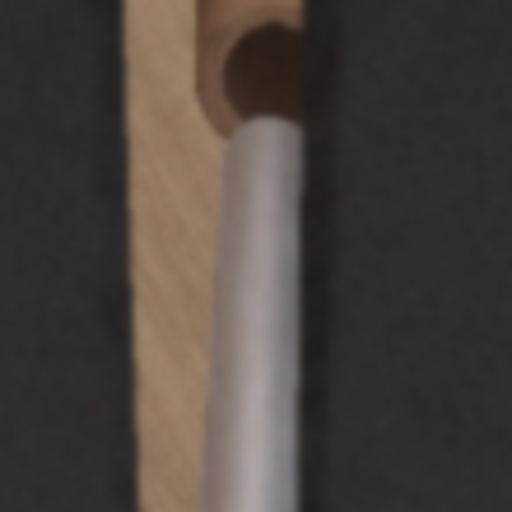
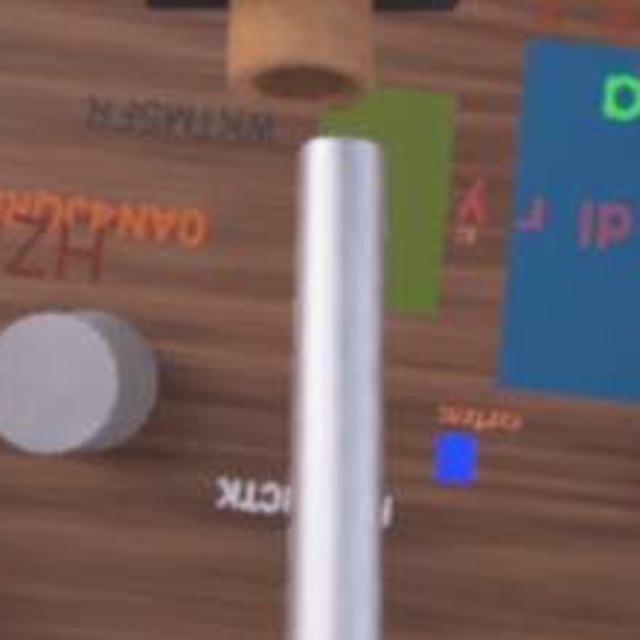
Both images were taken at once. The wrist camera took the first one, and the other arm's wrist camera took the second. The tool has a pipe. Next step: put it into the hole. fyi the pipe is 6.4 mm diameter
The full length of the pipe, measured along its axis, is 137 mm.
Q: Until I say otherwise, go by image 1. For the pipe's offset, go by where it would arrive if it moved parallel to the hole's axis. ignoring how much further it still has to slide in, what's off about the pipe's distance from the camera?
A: it's too far
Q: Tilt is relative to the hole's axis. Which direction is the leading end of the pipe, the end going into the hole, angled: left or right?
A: right
